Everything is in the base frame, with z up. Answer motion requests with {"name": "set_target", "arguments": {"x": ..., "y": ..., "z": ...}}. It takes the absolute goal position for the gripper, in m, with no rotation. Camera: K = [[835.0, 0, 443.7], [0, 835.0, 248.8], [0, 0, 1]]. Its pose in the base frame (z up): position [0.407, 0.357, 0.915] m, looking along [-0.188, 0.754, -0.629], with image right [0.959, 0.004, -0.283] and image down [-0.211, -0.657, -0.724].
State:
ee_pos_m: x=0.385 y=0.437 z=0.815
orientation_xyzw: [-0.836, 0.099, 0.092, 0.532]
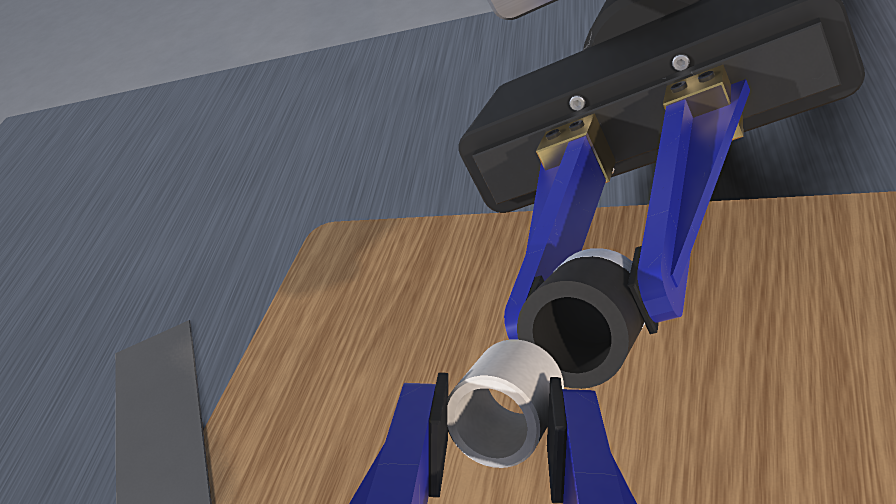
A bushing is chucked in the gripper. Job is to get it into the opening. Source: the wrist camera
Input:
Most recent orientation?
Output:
[-0.836, 0.099, 0.092, 0.532]

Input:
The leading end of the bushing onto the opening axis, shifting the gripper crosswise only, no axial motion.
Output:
{"name": "set_target", "arguments": {"x": 0.387, "y": 0.436, "z": 0.815}}
